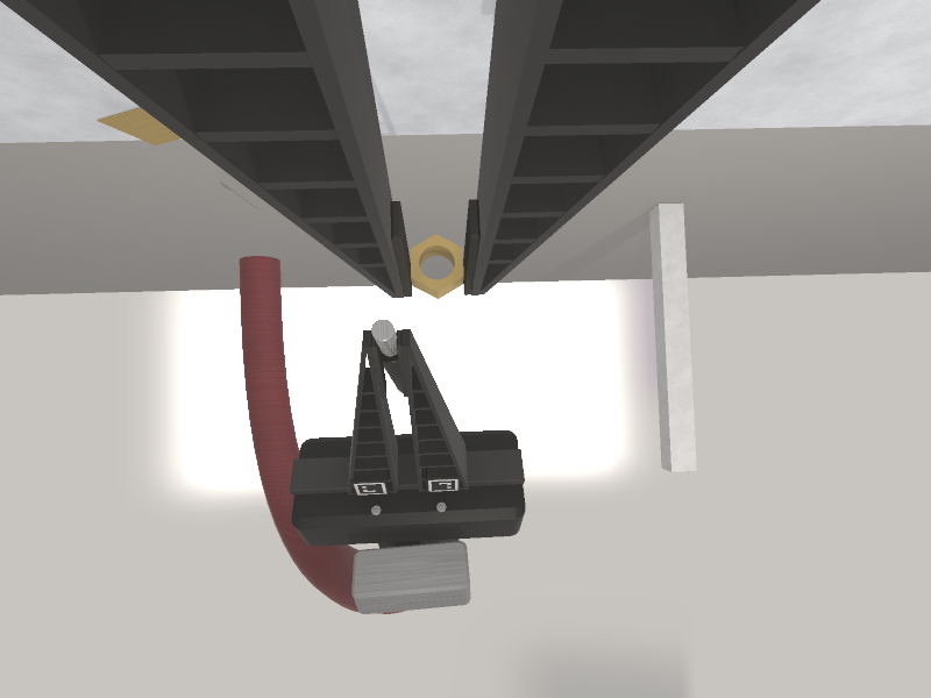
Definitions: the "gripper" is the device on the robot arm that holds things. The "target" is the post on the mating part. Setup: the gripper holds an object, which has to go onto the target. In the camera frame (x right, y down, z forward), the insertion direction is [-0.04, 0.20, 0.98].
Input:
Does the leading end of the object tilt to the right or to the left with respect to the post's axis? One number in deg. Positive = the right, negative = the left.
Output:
0
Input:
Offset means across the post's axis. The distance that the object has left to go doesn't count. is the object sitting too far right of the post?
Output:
yes
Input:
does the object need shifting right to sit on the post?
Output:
no
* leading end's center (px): [437, 271]
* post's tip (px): [382, 329]
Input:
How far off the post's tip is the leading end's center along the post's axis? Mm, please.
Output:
Can't tell exactly when looking along the axis: roughly 44 to 64 mm. A side view would help.
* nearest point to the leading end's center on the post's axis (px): [360, 282]
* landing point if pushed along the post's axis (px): [439, 321]
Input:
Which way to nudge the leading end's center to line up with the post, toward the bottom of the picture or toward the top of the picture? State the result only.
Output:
down
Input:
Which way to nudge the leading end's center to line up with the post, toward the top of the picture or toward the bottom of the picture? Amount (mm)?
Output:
down, 3 mm
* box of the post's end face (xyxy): [371, 319, 393, 340]
